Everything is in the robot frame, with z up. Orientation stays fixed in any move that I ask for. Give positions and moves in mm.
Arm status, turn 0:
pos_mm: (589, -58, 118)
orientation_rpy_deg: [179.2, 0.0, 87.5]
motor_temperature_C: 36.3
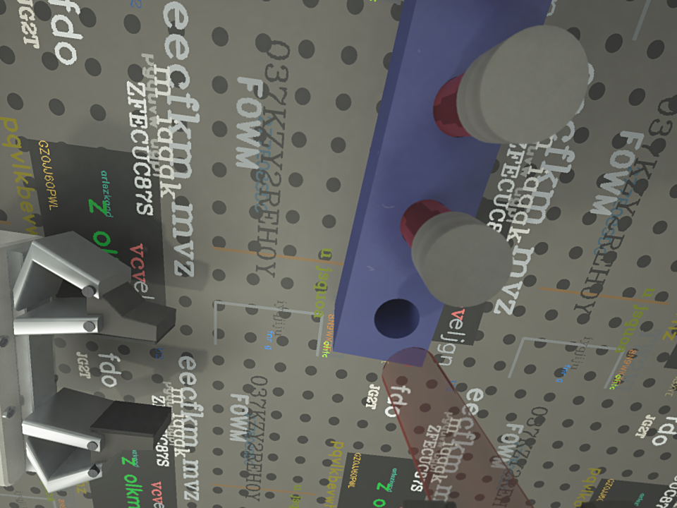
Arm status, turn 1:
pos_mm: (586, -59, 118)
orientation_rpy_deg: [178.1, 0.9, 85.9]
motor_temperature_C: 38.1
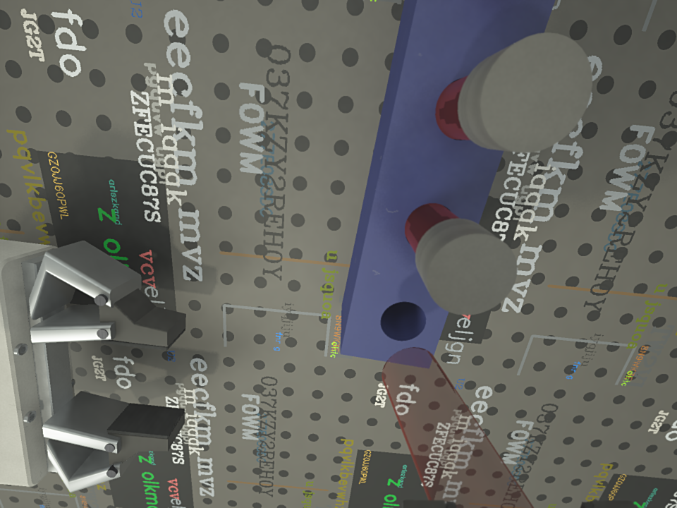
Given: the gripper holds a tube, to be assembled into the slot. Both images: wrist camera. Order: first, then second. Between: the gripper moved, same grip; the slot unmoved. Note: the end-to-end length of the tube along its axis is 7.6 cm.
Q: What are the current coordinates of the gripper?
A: (586, -59, 118)

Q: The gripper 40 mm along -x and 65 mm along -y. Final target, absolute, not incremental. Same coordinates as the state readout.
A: (546, -124, 118)

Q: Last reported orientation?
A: [178.1, 0.9, 85.9]
